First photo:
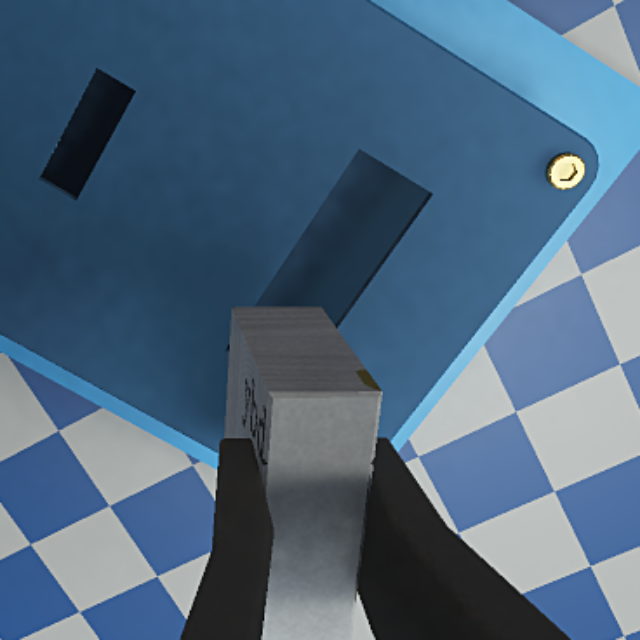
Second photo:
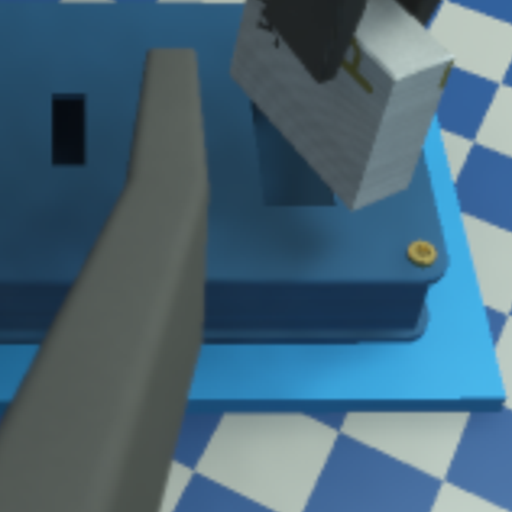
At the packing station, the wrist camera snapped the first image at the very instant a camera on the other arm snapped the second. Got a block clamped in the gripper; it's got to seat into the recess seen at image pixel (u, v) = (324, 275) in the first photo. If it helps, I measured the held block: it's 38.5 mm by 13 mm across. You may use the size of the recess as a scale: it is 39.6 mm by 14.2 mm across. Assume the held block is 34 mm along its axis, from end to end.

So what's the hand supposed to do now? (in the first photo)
Swing the block's rear end 5 degrees left, pivoting on its leading end. Turn it 29 degrees clockwise, as seen from its rear end. Move the block 15.1 mm right and 13.2 mm to the near side. Then slide it straight in.

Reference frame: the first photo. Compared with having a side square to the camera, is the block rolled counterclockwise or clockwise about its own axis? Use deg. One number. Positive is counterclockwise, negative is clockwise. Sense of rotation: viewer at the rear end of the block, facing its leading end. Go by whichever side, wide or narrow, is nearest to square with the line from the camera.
-23
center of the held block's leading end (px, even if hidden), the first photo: (266, 426)
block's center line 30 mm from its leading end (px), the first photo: (305, 525)
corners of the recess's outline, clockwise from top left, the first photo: (359, 148), (433, 194), (293, 389), (224, 350)
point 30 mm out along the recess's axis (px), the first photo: (351, 336)
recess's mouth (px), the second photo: (288, 129)
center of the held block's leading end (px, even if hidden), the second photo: (314, 131)
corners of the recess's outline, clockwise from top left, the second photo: (245, 60), (310, 60), (335, 205), (264, 205)
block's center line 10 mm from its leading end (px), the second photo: (325, 93)
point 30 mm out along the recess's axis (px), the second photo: (307, 28)
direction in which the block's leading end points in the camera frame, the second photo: [-0.11, 0.74, 0.66]
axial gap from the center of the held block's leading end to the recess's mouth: 23.0 mm
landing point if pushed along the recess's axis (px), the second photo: (299, 206)
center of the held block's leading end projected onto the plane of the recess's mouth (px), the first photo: (257, 371)

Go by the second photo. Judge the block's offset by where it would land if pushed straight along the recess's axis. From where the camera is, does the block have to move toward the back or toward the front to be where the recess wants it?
back

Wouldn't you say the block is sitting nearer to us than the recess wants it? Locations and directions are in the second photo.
Yes

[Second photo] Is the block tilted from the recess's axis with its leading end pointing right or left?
left
